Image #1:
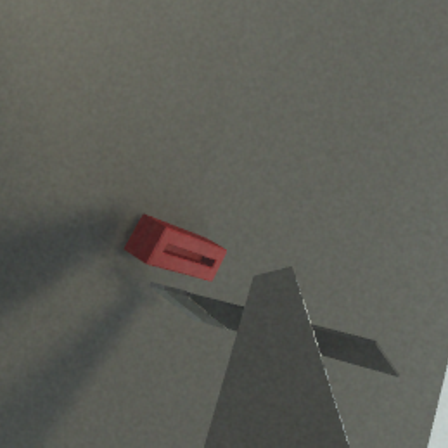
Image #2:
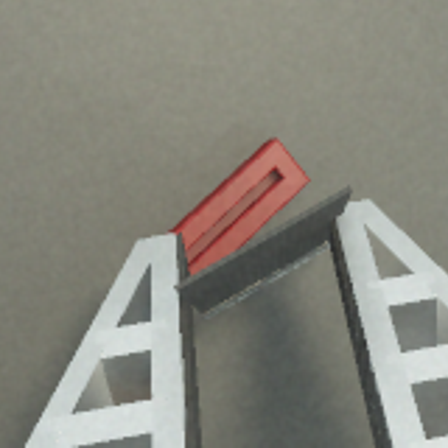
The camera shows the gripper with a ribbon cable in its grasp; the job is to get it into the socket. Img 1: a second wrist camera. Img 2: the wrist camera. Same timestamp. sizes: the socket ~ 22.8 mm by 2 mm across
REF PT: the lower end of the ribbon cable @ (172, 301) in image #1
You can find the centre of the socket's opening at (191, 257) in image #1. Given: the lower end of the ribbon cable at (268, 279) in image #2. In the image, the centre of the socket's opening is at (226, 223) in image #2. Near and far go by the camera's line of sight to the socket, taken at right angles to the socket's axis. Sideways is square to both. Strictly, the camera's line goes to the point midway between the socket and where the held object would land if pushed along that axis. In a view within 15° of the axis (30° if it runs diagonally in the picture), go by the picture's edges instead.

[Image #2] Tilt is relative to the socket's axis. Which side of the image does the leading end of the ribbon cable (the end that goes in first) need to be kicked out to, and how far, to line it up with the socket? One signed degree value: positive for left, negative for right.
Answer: 10°
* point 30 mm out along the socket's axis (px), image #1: (294, 321)

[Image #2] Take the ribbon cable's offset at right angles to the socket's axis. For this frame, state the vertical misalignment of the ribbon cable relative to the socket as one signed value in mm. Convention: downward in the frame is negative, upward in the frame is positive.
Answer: -8 mm

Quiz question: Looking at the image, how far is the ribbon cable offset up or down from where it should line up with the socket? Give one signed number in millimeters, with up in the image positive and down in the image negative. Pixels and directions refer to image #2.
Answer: -8 mm

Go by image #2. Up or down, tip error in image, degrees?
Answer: Down 11°

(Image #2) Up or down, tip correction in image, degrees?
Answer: Up 11°
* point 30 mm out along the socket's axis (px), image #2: (257, 238)
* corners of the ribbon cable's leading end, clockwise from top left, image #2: (204, 312), (327, 241), (330, 247), (207, 319)
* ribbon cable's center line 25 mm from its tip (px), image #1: (267, 327)

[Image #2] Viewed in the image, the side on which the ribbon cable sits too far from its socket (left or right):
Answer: Right

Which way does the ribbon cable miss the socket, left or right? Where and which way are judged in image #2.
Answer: right
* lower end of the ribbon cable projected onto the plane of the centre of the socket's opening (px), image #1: (169, 299)

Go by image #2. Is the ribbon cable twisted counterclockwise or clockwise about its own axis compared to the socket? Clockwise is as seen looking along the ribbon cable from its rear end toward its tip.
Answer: clockwise

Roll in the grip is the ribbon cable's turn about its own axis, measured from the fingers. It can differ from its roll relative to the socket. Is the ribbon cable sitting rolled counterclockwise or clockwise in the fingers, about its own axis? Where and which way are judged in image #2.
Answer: counterclockwise
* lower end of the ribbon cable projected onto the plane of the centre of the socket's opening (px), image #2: (267, 278)
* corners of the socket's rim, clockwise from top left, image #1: (167, 244), (216, 260), (212, 268), (163, 253)
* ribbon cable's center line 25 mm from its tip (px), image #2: (267, 262)
